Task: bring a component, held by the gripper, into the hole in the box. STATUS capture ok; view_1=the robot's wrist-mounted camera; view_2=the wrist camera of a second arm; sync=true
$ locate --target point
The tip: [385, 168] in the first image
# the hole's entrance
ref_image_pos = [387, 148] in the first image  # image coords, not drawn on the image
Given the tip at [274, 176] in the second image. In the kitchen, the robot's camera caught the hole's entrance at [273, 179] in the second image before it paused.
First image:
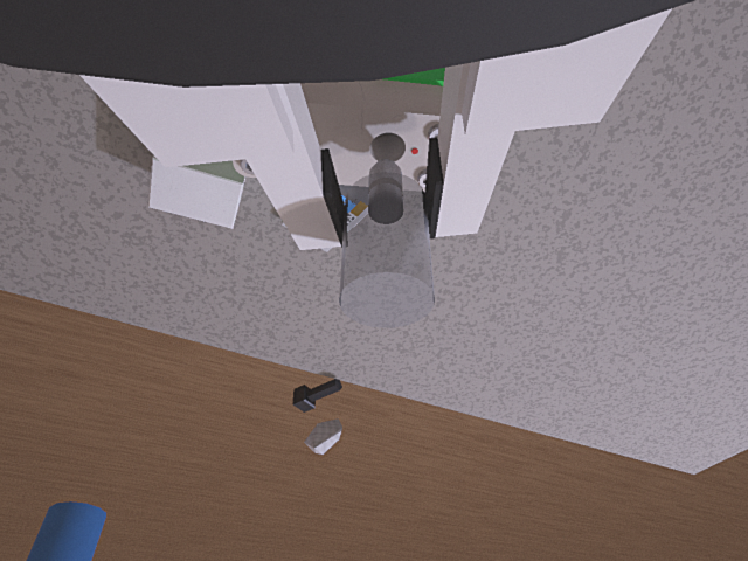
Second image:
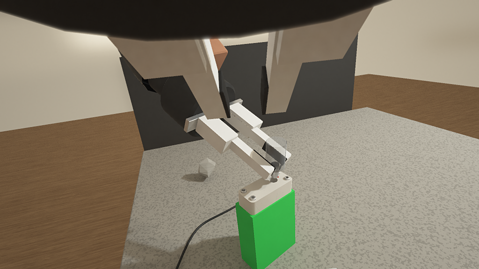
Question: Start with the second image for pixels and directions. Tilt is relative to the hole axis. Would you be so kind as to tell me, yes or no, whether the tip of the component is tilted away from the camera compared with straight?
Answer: Yes

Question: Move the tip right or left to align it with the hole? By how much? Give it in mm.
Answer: 1.4 mm left

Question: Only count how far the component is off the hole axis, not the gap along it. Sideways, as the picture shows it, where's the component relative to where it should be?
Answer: Too far right

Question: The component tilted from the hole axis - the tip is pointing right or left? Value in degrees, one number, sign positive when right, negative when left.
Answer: -1

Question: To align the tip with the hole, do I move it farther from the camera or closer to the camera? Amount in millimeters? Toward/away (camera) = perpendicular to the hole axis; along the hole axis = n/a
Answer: 2.2 mm farther

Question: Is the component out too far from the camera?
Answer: No
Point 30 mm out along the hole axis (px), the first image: [393, 217]
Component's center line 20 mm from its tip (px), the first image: [385, 218]
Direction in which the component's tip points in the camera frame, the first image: [0.01, -0.79, 0.61]
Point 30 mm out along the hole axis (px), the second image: [273, 157]
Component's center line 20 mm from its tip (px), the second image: [275, 162]
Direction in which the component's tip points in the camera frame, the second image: [0.03, 0.87, 0.49]
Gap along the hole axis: 6.2 mm
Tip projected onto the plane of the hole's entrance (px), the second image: [274, 181]
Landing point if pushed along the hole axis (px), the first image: [384, 155]

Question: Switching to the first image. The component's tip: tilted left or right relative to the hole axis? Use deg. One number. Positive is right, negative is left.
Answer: 3

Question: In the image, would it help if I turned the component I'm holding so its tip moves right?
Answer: No
